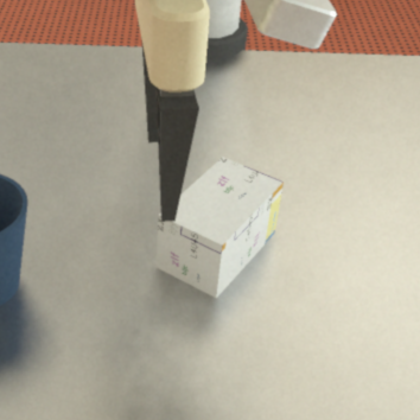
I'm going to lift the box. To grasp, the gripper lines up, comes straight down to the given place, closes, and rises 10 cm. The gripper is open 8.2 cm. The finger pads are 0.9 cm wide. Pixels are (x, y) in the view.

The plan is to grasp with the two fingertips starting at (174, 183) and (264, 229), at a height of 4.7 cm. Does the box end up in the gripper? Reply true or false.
true
